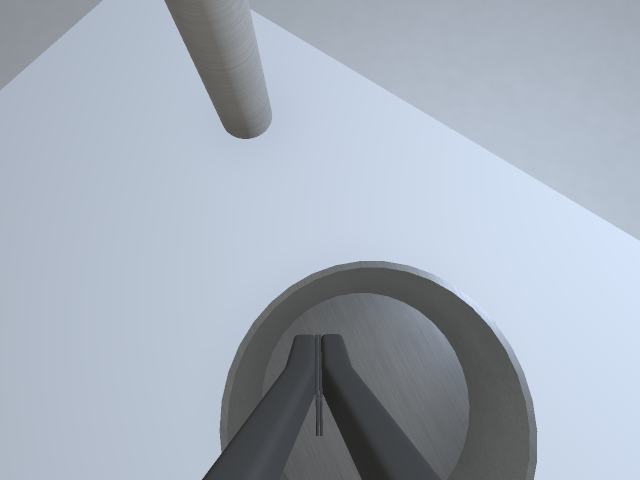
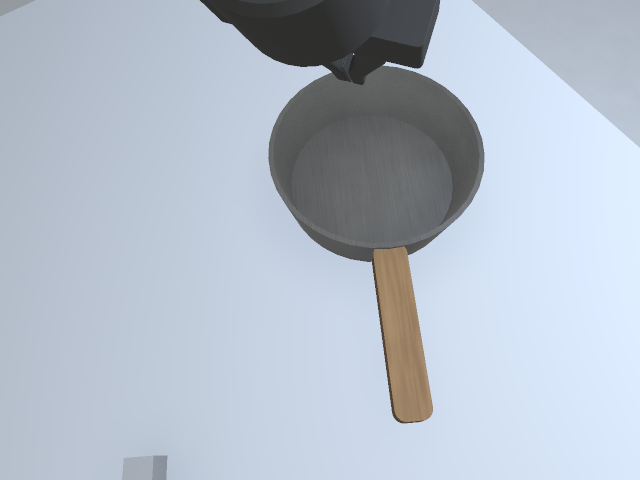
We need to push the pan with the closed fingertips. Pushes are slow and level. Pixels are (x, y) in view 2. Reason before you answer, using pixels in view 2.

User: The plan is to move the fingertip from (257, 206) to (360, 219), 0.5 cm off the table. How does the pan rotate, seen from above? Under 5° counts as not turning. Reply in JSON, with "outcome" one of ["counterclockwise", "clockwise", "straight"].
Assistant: Center of mass: (373, 180)
Looking along the push, its line passes 2.8 cm right of the center of mass.
Pushing on the right turns it counterclockwise.
Answer: {"outcome": "counterclockwise"}
